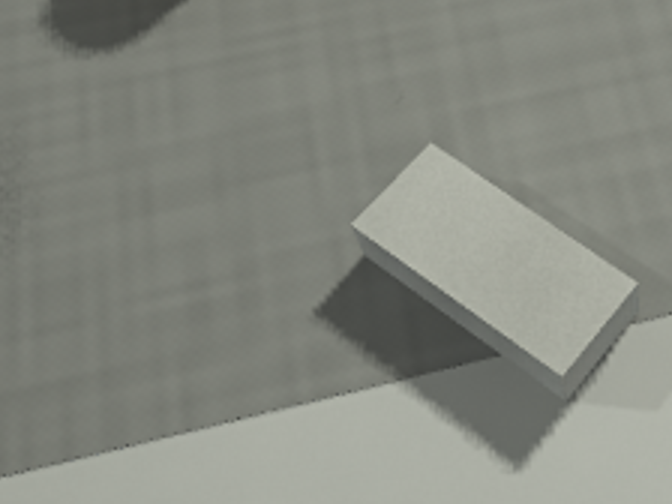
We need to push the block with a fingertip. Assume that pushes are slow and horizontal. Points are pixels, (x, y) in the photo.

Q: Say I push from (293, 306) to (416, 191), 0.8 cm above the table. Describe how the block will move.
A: It slides, and turns clockwise by about 30° (seen from above).
